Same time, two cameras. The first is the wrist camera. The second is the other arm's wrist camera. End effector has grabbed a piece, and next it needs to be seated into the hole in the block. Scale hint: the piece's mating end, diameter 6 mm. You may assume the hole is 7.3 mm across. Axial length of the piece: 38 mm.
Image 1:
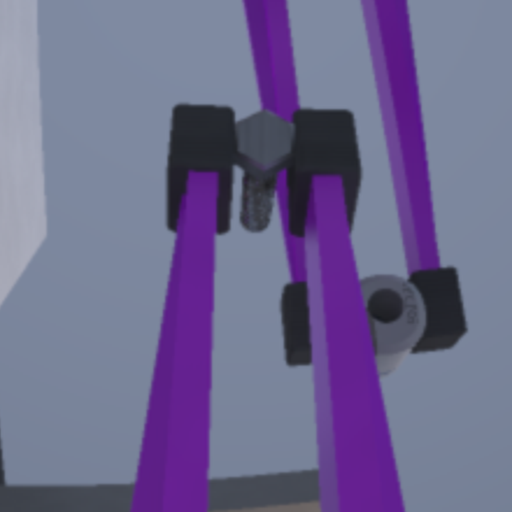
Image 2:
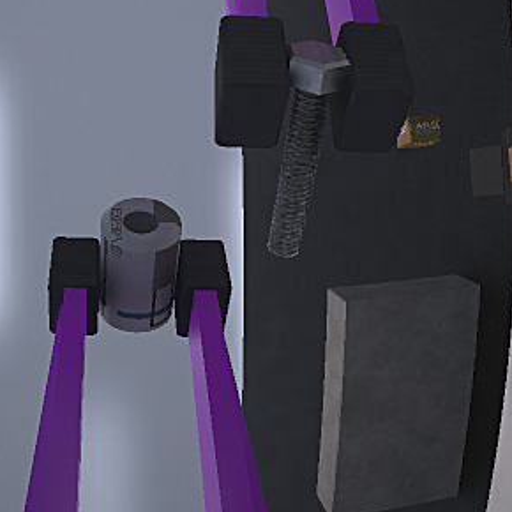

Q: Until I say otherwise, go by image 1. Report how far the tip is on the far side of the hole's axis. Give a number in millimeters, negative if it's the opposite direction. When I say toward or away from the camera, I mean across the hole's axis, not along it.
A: +7.5

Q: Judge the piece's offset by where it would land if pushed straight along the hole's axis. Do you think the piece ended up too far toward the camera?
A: No

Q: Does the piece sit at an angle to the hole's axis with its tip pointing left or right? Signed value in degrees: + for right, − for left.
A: -1.2

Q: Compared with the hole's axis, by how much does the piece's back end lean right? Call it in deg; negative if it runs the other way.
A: +1.2

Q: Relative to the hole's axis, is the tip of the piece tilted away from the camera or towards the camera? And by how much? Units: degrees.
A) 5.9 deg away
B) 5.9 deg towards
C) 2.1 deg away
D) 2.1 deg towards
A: C
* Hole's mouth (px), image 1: (385, 305)
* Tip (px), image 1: (255, 219)
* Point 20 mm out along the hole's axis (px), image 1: (403, 272)
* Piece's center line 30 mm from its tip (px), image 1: (262, 157)
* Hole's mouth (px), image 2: (140, 222)
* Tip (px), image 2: (283, 247)
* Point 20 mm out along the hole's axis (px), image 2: (146, 138)
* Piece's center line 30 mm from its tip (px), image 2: (311, 96)
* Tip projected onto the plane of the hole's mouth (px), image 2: (275, 282)
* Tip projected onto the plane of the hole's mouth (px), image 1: (254, 234)
